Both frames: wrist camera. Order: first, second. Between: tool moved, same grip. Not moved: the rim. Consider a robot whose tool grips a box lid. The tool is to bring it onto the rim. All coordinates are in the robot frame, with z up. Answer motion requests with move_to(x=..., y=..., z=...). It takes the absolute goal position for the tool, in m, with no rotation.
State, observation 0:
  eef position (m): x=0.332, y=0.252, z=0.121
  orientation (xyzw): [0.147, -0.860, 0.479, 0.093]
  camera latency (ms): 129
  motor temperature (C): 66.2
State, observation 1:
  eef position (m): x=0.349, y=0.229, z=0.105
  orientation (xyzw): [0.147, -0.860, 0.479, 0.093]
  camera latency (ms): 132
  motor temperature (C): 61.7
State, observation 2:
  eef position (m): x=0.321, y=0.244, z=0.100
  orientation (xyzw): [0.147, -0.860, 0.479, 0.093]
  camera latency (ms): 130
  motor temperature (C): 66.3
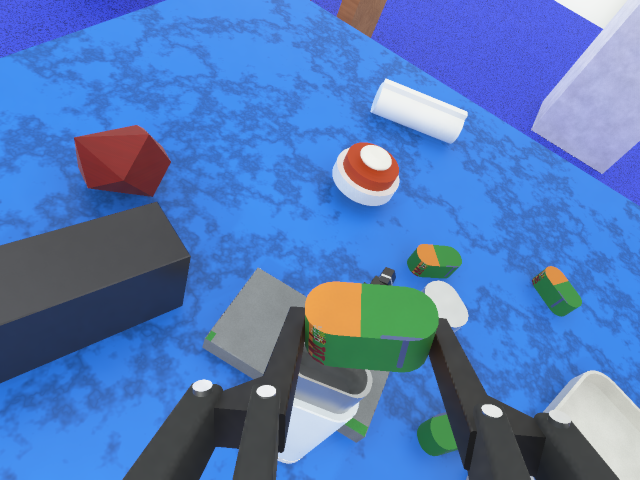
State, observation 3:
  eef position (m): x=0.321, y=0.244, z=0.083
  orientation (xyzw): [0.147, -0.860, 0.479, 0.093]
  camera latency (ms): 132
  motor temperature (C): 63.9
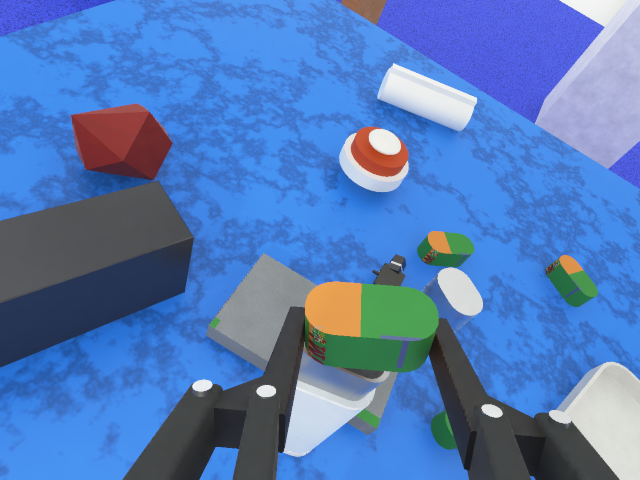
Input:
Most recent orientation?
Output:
[0.147, -0.860, 0.479, 0.093]

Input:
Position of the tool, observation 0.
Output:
x=0.332, y=0.252, z=0.121
